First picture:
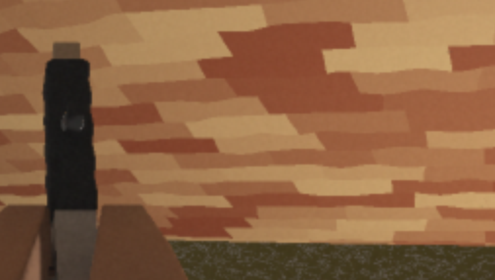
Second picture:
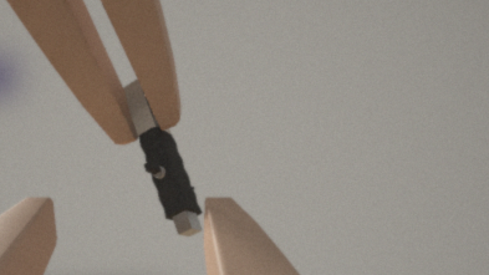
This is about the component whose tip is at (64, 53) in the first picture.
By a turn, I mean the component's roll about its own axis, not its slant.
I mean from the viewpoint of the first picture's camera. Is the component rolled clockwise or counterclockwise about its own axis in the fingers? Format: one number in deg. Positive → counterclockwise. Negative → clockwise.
-11
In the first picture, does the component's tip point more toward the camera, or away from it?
Away
